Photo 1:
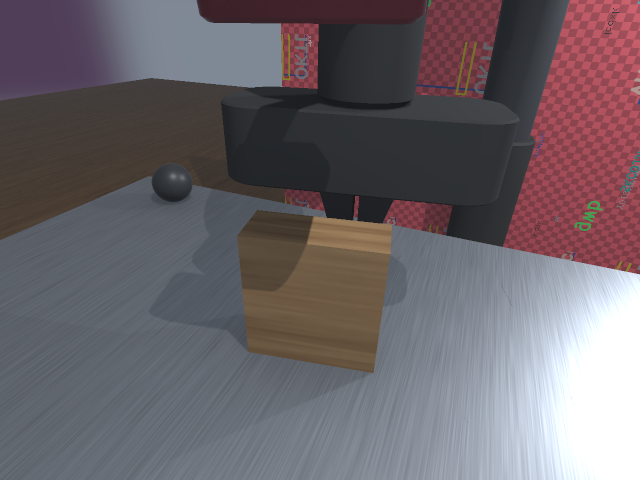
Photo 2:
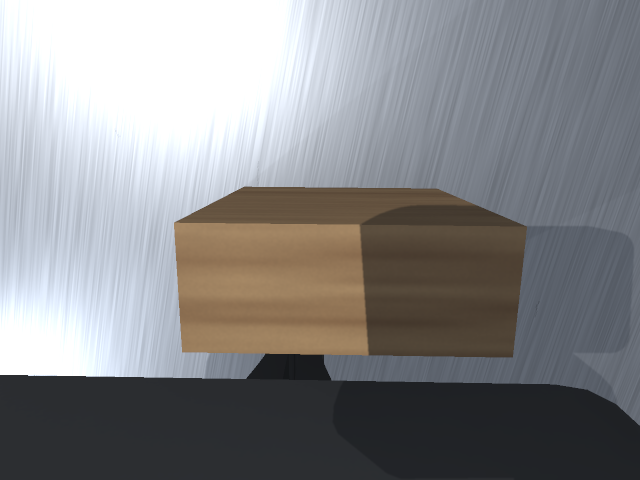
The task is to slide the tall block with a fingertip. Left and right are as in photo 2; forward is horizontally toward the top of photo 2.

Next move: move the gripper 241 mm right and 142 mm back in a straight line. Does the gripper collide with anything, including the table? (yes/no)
yes
